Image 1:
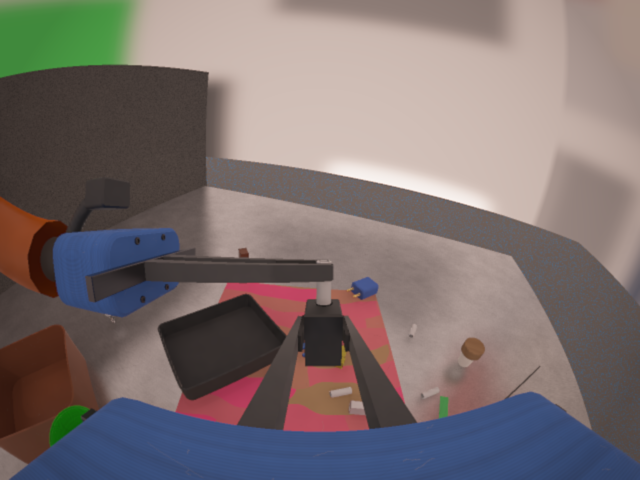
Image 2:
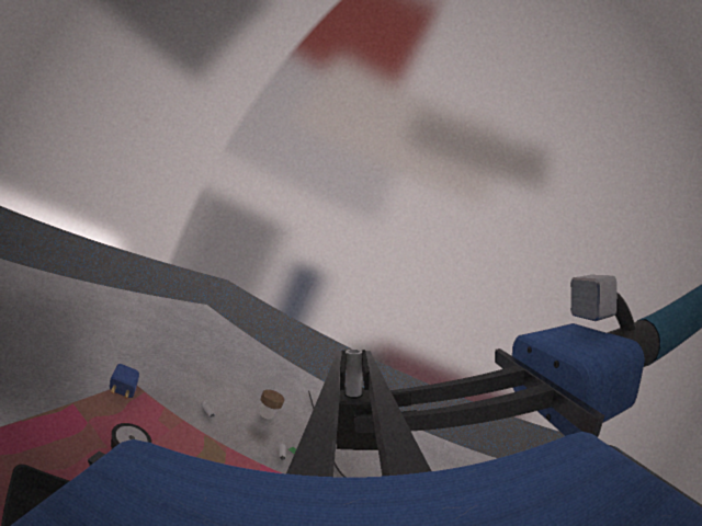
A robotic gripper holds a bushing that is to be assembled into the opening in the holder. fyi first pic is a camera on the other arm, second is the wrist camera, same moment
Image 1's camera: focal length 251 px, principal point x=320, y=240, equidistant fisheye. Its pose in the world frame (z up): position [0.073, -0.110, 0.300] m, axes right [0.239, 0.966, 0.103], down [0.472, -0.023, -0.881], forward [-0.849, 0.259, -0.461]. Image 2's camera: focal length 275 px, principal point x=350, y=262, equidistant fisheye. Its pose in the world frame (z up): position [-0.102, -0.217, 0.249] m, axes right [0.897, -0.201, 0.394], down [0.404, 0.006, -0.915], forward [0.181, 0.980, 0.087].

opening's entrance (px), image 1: x=323, y=303
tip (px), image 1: x=323, y=302
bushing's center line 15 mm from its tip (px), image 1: x=323, y=280
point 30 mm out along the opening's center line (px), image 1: x=323, y=257
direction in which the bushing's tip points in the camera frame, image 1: [-0.01, 1.00, 0.08]
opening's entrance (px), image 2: x=353, y=393
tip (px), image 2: x=353, y=393
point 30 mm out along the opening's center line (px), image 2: x=354, y=347
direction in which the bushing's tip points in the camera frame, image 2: [0.00, 1.00, -0.02]
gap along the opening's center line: 0.2 mm
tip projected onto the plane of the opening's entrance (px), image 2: x=353, y=393
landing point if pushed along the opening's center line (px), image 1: x=323, y=303
